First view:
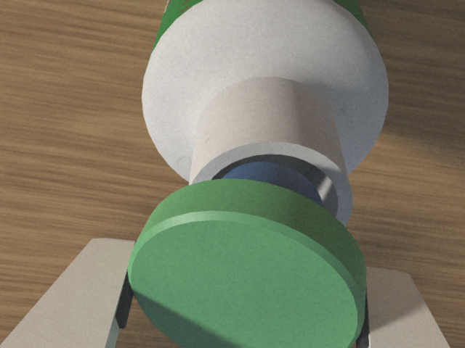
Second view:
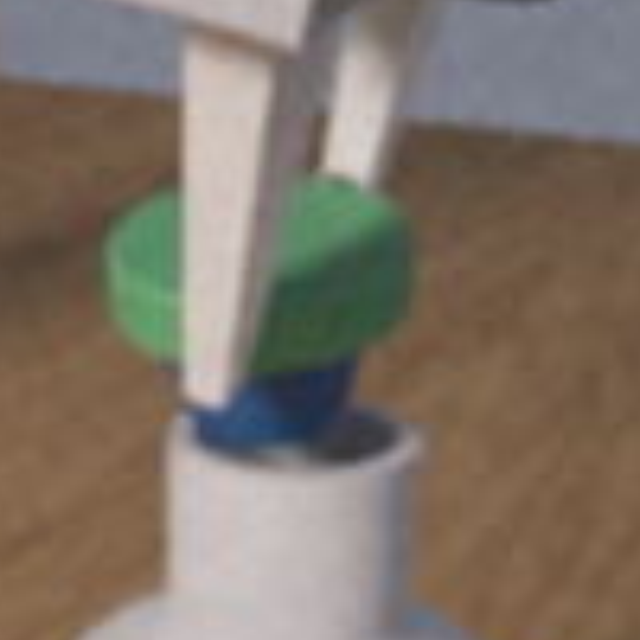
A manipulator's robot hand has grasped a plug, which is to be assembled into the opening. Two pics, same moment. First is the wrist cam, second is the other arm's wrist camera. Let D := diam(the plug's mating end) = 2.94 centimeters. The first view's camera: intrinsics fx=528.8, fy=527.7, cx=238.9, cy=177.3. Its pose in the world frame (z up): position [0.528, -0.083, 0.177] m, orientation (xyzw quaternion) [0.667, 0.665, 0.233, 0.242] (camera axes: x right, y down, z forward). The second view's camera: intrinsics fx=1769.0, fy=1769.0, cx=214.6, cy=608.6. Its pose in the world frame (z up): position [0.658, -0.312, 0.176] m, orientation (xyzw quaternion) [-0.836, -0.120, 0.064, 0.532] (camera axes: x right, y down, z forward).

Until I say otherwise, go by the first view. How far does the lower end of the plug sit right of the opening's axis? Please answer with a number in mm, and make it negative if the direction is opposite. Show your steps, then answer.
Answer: Leading end at (268, 205), opening at (269, 208)
Gap along the axis ≈ 3.6 mm
Pushed straight in, it lands at (268, 194)
Its miss has a component of 0.3 px left
Scale that way ≈ 4.63 px/mm
Offset = 0.3 / 4.63 = 0.1 mm
So: -0.1
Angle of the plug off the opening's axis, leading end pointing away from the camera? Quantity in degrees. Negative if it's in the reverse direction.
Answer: 2
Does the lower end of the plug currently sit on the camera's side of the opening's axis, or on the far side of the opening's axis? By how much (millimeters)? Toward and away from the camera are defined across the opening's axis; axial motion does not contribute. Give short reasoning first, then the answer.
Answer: The first view: leading end at (268, 205), opening at (269, 208)
The second view: leading end at (267, 407), opening at (295, 433)
Let g be the gap along the axis, d the offset away from the first view's camera, and s the offset to the right in the first view
s ≈ -0.1 mm
In the first view it looks -0.7 mm out along the axis: 0.68 g + 0.74 d = -0.7
In the second view it looks 3.6 mm out along the axis: 0.94 g - 0.05 d + 0.33 s = 3.6
Solving: g = 3.6 mm, d = -4.3 mm
So: 4.3 mm to the camera's side
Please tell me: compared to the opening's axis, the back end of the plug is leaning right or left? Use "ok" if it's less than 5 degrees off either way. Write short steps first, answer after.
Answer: Leading end at (268, 205)
20 mm back along its center line: (248, 277)
If it were straight, that would be at (272, 280)
The difference has a component of 24.1 px left
At about 5.58 px/mm, that's 24.1 / 5.58 = 4.3 mm
Its back end leans asin(4.3 / 20) = 12° that way, so its leading end points right
So: Left
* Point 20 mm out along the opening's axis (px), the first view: (272, 280)
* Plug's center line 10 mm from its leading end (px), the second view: (264, 344)
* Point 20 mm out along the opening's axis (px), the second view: (301, 296)
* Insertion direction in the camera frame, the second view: [-0.02, 0.90, 0.43]
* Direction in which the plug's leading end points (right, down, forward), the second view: [0.05, 0.80, 0.60]
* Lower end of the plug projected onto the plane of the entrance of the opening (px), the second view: (266, 431)
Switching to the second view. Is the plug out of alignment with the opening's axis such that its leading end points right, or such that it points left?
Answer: Right
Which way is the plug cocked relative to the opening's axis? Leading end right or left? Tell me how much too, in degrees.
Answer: 4 degrees right
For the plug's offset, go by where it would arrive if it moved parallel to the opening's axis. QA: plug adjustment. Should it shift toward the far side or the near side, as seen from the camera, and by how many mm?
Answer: Near side, 0.6 mm
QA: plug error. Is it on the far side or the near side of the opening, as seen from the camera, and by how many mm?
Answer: Far side, 0.6 mm
